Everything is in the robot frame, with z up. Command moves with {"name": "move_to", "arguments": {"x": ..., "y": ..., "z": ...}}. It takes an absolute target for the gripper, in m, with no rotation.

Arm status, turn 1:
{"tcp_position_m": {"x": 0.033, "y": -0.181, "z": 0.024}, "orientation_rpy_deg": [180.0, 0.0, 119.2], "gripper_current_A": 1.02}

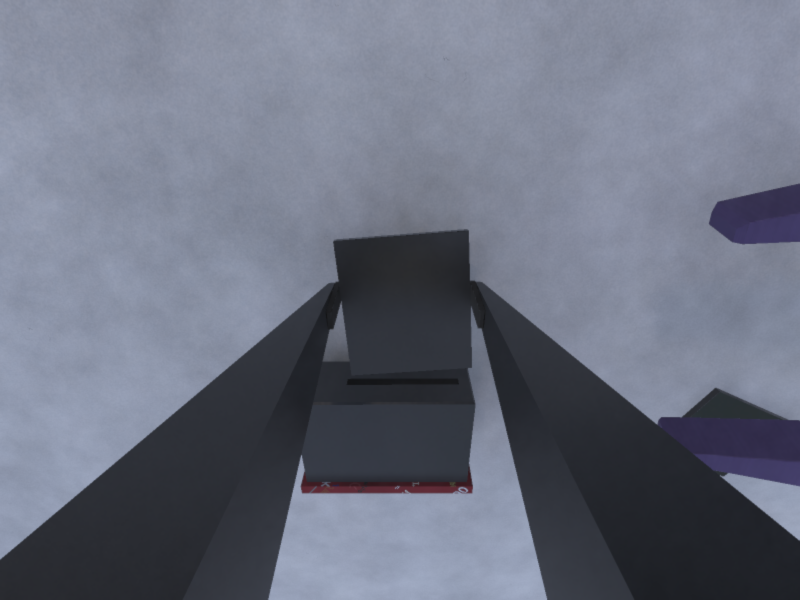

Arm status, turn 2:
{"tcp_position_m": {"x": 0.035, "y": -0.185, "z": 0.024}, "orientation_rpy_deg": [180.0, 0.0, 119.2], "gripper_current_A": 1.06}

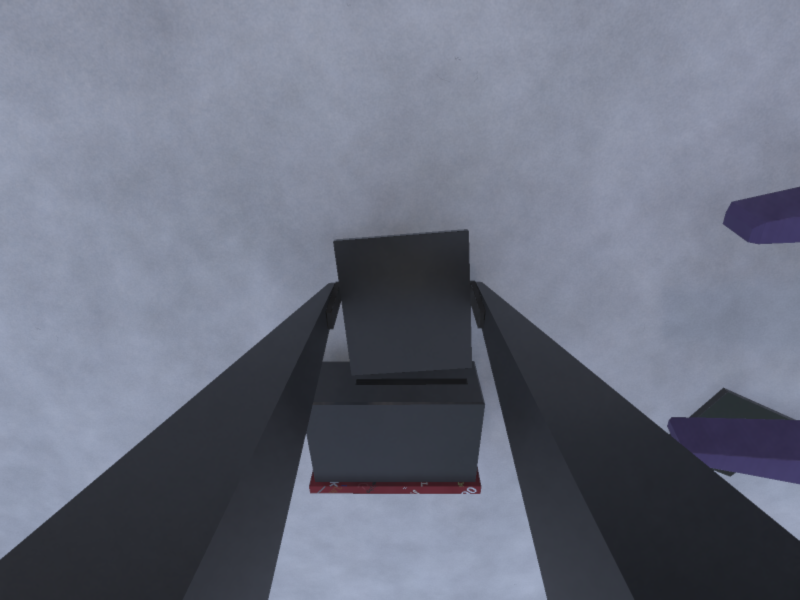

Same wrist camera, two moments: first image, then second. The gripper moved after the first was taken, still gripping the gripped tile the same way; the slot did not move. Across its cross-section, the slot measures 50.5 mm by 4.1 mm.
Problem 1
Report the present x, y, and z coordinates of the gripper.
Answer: {"x": 0.035, "y": -0.185, "z": 0.024}

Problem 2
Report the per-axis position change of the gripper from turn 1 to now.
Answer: {"x": 0.002, "y": -0.004, "z": 0.000}

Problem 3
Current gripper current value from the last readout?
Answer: 1.06 A

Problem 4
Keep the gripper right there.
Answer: {"name": "move_to", "arguments": {"x": 0.035, "y": -0.185, "z": 0.024}}
